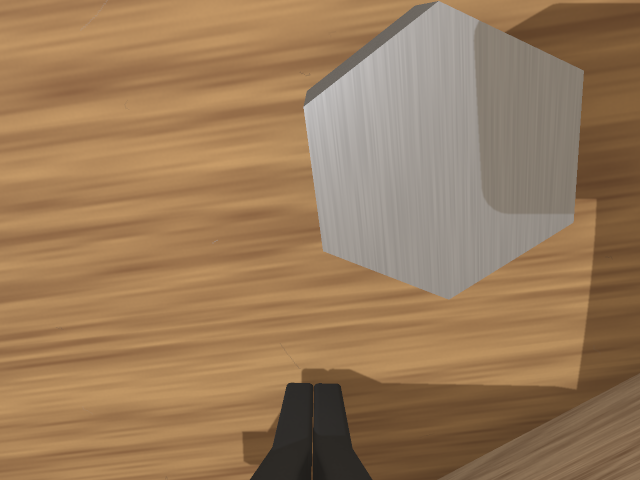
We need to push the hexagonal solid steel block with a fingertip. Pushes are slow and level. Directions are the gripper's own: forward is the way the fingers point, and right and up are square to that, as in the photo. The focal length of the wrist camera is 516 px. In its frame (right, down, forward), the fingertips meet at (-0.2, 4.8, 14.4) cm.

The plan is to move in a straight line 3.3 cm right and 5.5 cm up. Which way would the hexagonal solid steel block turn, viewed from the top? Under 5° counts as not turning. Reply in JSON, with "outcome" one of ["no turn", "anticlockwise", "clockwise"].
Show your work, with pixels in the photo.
The push goes from (313, 411) to (457, 232).
In the photo, it goes mostly up.
The center of mass is at (432, 152). Projected to the push's height, it's at (429, 149).
The push's line passes right of the center of mass.
Pushing up, right of the center of mass, turns it counterclockwise.
Answer: {"outcome": "anticlockwise"}

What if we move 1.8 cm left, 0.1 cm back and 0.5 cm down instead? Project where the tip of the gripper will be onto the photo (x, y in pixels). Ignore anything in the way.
(249, 426)
